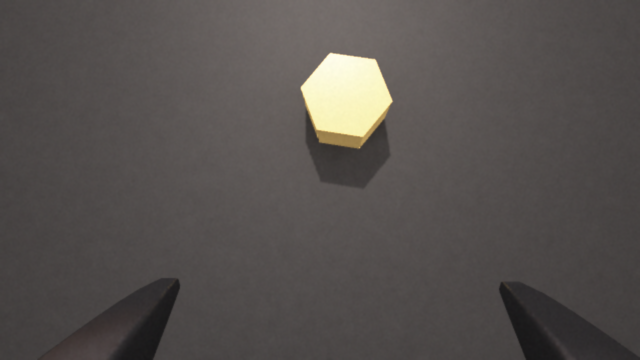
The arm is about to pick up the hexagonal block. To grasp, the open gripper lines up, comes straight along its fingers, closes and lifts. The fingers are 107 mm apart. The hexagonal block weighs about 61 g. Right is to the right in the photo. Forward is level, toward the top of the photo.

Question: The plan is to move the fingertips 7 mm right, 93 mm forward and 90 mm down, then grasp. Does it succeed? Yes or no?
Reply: Yes
